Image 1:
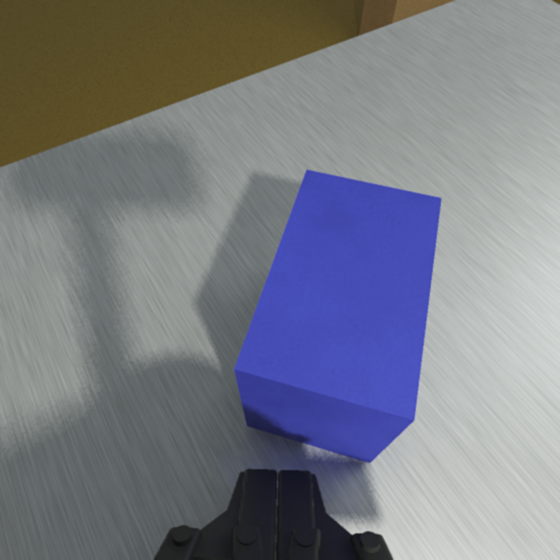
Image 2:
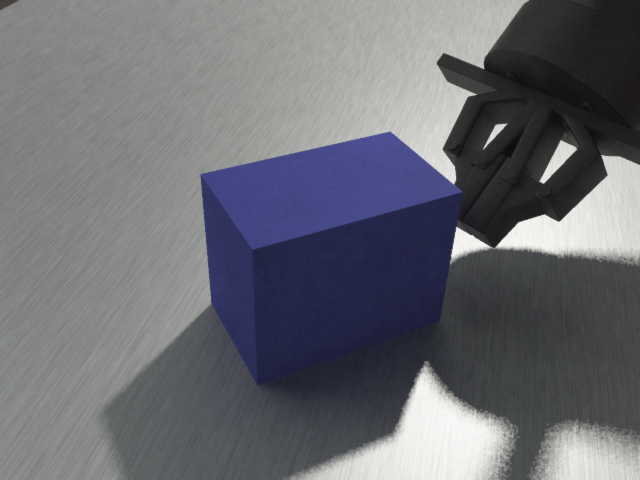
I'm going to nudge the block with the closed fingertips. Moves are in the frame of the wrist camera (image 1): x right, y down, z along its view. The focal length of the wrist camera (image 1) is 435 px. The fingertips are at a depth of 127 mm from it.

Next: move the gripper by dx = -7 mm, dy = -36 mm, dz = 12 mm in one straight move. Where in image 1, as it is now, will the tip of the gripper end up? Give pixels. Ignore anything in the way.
(254, 362)

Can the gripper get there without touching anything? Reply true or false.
false
